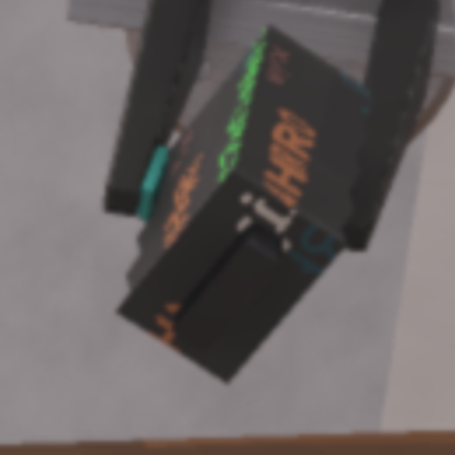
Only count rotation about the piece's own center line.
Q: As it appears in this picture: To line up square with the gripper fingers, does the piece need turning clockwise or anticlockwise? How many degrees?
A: anticlockwise, 28°
